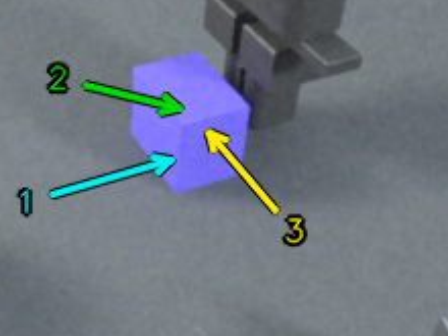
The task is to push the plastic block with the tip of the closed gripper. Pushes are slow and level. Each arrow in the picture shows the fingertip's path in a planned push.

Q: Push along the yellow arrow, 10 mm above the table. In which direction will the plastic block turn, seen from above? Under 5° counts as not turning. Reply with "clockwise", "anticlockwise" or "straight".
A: anticlockwise
